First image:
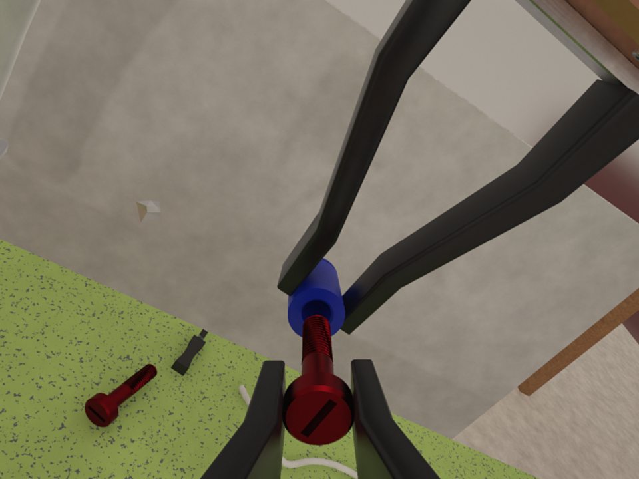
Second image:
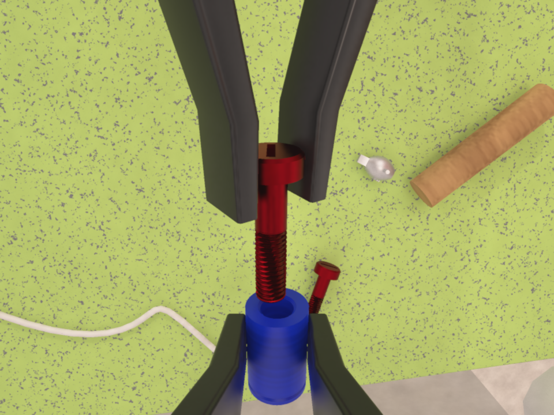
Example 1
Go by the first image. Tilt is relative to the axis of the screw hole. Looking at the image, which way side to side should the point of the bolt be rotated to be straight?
Left
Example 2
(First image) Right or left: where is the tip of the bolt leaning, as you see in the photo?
right
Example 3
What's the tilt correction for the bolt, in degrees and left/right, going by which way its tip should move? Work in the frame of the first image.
1.6° left
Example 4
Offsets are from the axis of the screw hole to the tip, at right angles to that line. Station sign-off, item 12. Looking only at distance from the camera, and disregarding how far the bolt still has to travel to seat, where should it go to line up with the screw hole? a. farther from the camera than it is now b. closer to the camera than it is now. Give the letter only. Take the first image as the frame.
b
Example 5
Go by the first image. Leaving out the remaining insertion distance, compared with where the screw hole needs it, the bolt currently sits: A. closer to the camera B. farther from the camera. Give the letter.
B
